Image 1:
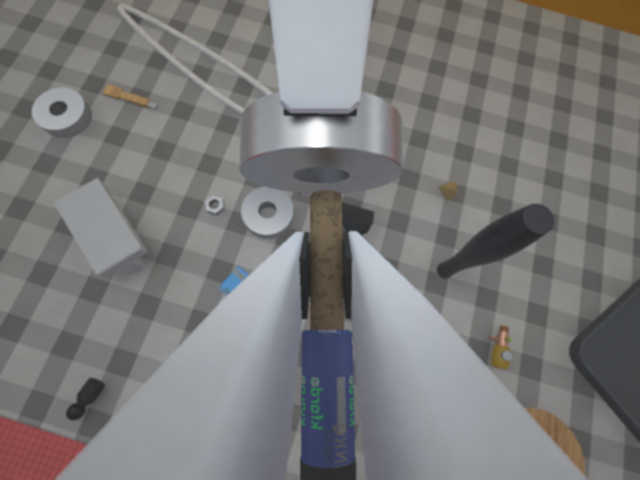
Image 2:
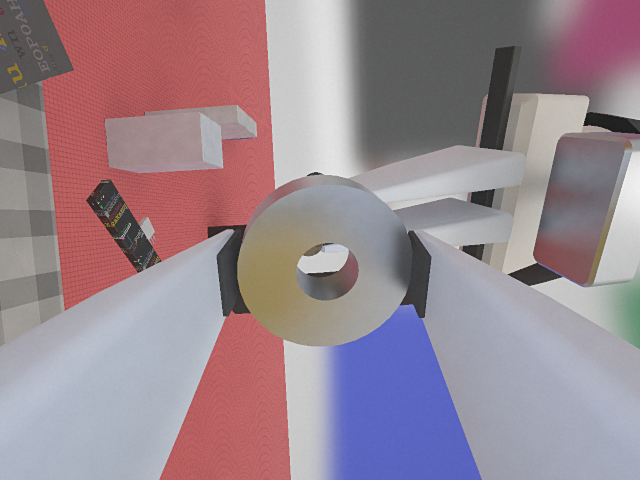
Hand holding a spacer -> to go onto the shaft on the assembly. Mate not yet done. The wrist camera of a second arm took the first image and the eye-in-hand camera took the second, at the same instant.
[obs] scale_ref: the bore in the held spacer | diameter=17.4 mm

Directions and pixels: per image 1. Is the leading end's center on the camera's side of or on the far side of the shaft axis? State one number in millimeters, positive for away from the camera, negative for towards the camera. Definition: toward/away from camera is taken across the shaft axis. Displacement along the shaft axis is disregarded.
-4.4

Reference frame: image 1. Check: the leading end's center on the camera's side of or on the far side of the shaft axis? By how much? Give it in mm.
camera's side, 4.4 mm
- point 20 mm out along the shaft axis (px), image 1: (325,137)
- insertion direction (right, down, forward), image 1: [0.01, 0.97, -0.22]
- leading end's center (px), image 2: (321,252)
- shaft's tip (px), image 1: (325,195)

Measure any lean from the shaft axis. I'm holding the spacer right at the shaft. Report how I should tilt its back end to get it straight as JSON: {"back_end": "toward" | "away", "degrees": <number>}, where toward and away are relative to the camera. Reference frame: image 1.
{"back_end": "away", "degrees": 8}

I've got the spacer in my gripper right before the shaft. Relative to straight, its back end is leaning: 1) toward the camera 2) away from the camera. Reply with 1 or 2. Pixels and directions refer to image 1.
1
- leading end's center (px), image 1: (321,175)
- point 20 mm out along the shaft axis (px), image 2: (304,268)
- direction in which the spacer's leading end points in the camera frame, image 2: [-0.12, -0.35, 0.93]
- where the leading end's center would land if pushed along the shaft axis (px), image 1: (321,190)
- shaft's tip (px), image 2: (308,242)
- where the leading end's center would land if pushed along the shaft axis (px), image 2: (321,246)

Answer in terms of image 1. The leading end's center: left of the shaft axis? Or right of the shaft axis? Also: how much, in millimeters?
left, 1.4 mm

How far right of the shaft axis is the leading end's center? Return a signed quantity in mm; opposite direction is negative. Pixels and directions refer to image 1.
-1.4
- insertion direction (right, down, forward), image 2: [0.01, -0.37, 0.93]
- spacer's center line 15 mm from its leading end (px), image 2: (327,272)
